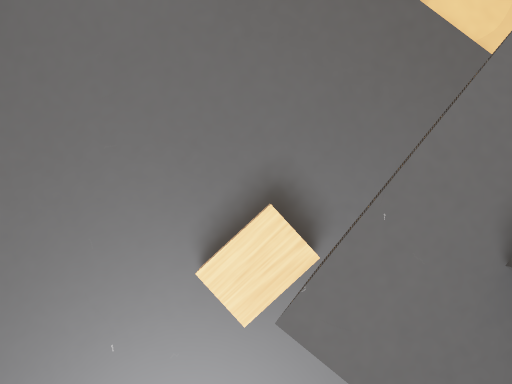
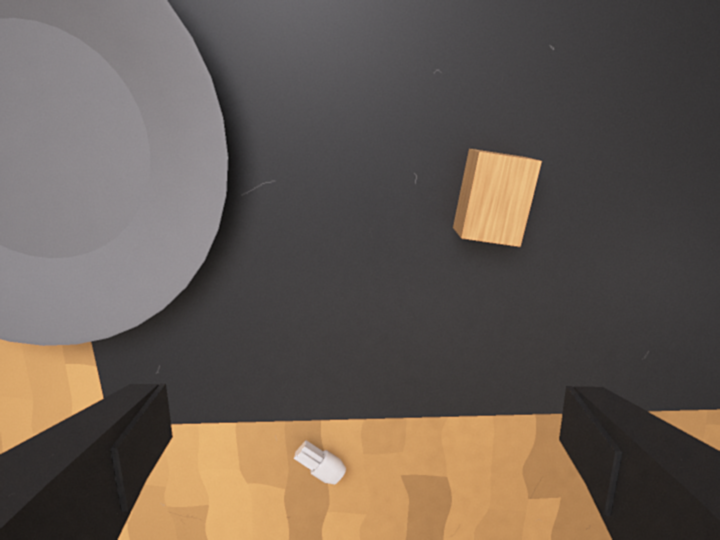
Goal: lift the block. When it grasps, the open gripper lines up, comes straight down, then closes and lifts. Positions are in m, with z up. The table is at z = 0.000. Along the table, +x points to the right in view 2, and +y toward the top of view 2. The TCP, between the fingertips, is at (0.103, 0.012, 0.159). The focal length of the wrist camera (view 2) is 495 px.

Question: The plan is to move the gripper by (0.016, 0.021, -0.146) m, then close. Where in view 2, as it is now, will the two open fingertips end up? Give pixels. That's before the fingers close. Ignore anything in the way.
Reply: (296, 224) and (494, 225)

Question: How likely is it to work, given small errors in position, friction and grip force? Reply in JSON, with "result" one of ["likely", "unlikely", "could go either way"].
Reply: {"result": "unlikely"}

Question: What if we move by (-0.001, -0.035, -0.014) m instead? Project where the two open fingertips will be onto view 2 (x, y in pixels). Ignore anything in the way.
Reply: (194, 480) and (528, 483)

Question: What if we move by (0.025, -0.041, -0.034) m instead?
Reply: (286, 454) and (582, 456)

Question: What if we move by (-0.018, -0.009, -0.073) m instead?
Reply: (196, 330) and (450, 331)

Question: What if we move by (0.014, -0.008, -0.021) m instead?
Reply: (242, 394) and (578, 396)

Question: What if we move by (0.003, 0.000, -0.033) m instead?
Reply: (213, 355) and (532, 357)

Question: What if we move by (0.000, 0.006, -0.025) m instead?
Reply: (197, 349) and (534, 351)

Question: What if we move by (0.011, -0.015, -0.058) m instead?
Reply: (258, 359) and (530, 361)
